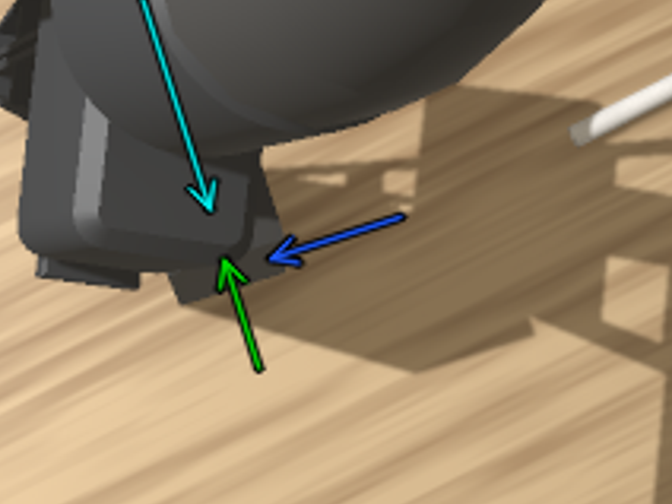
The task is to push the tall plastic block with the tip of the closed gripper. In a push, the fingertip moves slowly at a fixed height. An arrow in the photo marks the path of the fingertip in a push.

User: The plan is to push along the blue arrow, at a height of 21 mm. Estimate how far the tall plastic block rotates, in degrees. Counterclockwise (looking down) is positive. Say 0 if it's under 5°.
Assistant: -13
